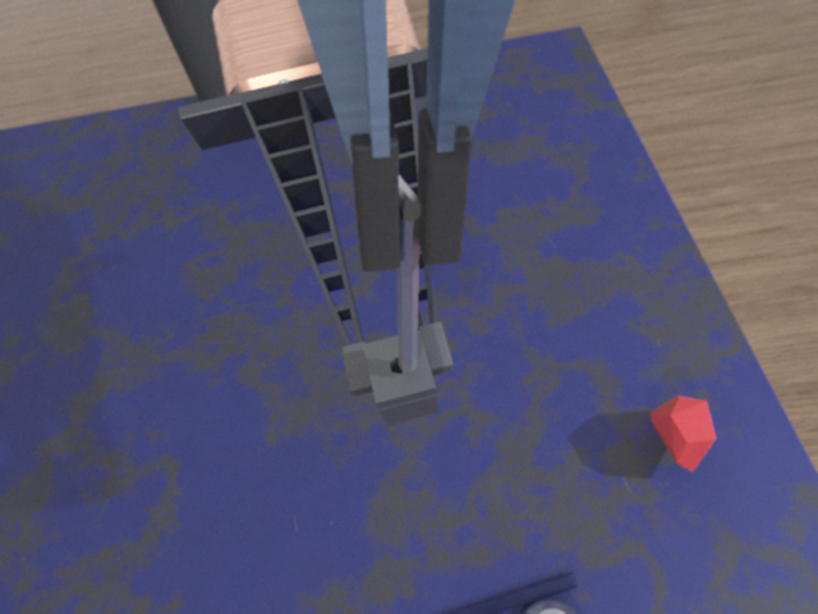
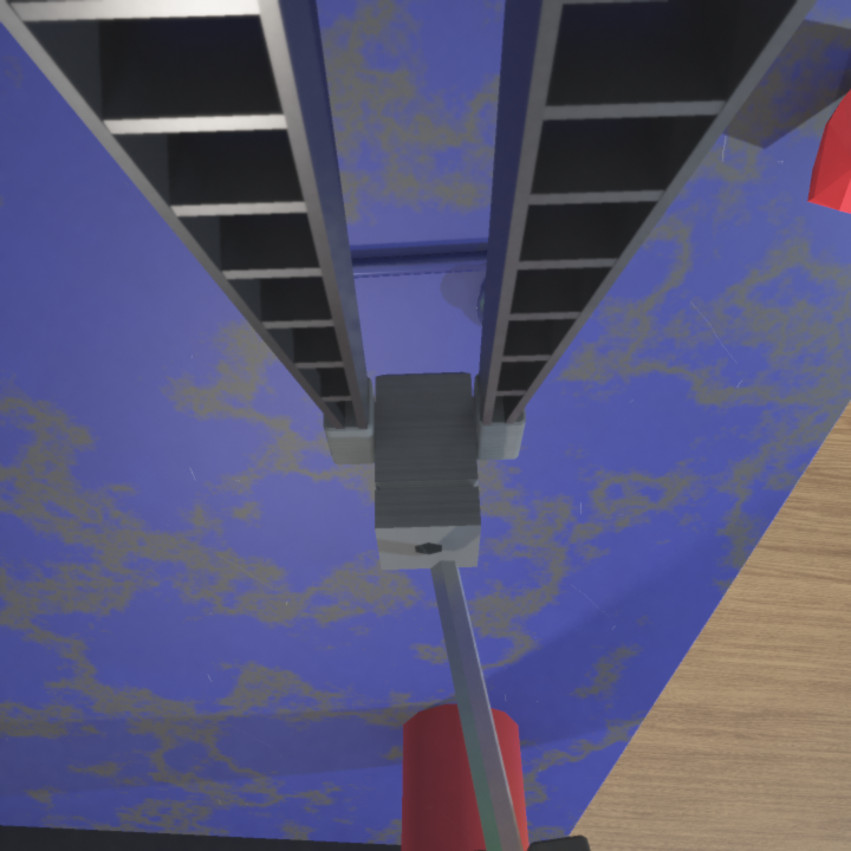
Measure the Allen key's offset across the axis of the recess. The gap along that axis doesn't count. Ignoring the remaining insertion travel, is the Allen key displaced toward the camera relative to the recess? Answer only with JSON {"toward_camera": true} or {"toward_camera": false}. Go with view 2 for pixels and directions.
{"toward_camera": false}

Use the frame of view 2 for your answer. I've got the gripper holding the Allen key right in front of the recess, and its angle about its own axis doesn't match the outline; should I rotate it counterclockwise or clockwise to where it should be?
Rotate it 14.2° clockwise.

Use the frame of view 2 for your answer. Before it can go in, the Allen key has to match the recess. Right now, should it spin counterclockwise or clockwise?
clockwise

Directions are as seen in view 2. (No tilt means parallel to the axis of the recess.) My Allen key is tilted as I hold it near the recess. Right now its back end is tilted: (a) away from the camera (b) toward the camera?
b

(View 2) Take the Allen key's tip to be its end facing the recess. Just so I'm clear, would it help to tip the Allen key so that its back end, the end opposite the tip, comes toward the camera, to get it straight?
No

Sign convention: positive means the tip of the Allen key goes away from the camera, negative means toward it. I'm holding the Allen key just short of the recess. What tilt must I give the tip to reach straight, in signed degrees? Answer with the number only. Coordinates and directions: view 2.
-15.1

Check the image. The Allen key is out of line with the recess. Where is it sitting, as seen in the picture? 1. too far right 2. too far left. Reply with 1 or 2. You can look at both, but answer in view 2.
1

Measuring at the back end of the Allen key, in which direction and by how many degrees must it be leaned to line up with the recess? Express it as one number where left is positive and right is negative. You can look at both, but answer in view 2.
+7.8°
